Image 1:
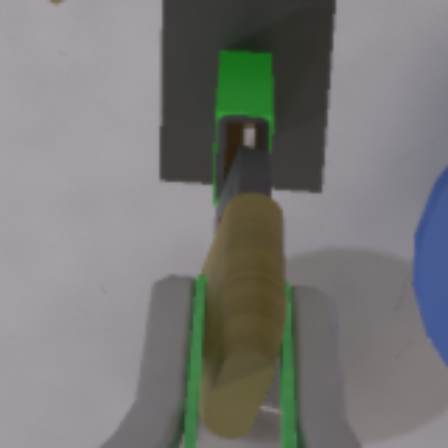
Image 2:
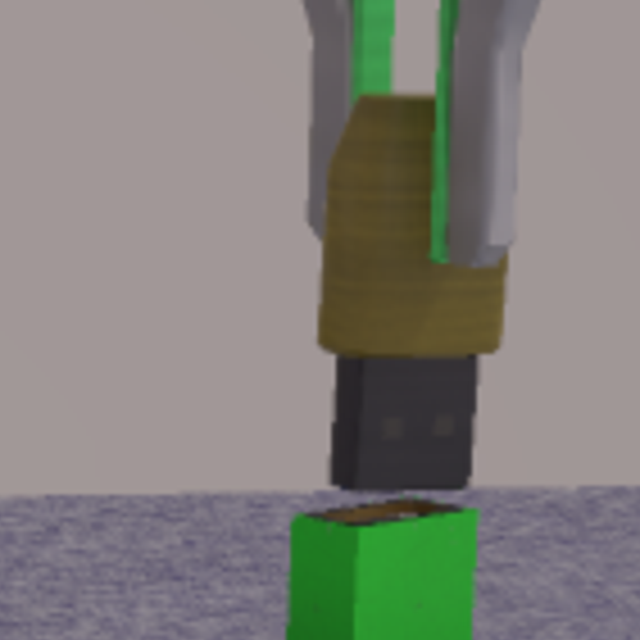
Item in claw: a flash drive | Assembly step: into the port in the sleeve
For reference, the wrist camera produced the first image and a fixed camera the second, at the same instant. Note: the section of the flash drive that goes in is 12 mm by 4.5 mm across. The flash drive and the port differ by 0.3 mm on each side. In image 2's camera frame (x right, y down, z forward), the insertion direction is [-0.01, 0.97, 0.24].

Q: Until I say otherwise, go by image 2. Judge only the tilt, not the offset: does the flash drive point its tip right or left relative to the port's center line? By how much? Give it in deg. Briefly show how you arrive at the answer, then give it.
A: Tip at [399, 487]
30 mm back along its center line: [423, 142]
If it were straight, that would be at [416, 143]
The difference has a component of 7.4 px right
At about 11.8 px/mm, that's 7.4 / 11.8 = 0.6 mm
Its rear end leans asin(0.6 / 30) = 1° that way, so its tip points left
Answer: Left, 1 degree
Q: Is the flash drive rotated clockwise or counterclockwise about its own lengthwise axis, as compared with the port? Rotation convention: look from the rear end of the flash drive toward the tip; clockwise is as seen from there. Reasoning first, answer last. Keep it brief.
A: Across its tip, its midline runs from [340, 489] to [457, 485]
Matched to the port, that would run from [352, 492] to [445, 482]
So it's rolled about 15° clockwise
Answer: Clockwise
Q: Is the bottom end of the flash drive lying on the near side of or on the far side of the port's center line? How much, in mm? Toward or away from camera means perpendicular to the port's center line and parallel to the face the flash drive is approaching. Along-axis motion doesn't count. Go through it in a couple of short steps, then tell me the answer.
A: Image 2: tip at [399, 487], port at [385, 512]
Image 1: tip at [242, 181], port at [242, 161]
Let g be the gap along the axis, d the offset away from image 2's camera, and s the offset to the right in image 2
s ≈ 1.1 mm
In image 2 it looks 2.2 mm out along the axis: 0.98 g + 0.18 d = 2.2
In image 1 it looks 0.1 mm across the axis (right is positive): 0.65 d - 0.76 s = 0.1
Solving: g = 2.0 mm, d = 1.4 mm
Answer: Far side, 1.4 mm
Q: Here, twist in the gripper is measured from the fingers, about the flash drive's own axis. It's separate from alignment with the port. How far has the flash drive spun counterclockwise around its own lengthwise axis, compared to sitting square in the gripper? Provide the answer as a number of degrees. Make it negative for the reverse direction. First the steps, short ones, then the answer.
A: Across its tip, its midline runs from [340, 489] to [457, 485]
Square in the fingers, that would run from [352, 492] to [445, 482]
So it's rolled about 15° clockwise
Answer: -15
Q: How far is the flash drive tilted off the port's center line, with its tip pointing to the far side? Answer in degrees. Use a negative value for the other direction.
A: -1
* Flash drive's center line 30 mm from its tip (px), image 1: [238, 364]
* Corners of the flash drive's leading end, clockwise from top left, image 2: [326, 485], [442, 481], [471, 489], [354, 493]
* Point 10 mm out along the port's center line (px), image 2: [391, 398]
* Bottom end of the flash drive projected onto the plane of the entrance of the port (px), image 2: [398, 509]
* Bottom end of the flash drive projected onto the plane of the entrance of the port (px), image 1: [243, 172]
